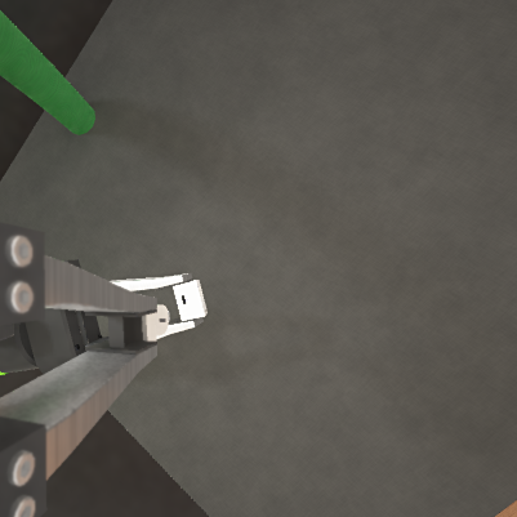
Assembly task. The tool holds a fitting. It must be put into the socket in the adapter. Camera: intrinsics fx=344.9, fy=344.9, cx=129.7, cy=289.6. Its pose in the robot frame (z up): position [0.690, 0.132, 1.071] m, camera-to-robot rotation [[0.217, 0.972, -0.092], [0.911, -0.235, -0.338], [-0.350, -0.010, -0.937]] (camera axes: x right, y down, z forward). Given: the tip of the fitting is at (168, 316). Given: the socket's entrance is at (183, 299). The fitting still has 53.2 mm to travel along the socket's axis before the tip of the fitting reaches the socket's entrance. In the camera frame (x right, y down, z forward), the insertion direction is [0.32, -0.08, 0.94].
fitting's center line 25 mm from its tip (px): (154, 320)
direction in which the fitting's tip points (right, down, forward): [0.39, -0.01, 0.92]
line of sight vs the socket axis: 12 deg
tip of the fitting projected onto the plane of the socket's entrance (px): (185, 304)
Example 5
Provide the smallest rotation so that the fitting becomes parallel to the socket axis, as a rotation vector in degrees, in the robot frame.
[-3, 5, 0]
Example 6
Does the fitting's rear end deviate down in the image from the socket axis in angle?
no
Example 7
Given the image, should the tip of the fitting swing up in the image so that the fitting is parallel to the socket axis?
yes
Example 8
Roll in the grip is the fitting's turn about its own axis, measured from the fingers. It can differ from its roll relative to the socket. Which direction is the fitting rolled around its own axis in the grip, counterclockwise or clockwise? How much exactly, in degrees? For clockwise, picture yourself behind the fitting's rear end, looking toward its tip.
Can't tell exactly from this view: somewhere between 10 deg clockwise and 27 deg counterclockwise. I'd look again from closer, or from another side.
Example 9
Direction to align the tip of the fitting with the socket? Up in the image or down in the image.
up
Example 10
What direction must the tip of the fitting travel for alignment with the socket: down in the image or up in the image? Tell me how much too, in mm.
3 mm up
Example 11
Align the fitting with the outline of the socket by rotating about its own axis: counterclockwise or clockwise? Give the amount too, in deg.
Hard to tell from this view: somewhere between 4 deg counterclockwise and 40 deg counterclockwise. A closer look or another angle would help.
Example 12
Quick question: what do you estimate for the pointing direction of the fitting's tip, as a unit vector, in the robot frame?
[-0.01, 0.05, -1.00]
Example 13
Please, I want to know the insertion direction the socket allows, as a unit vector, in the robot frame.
[-0.10, -0.01, -1.00]
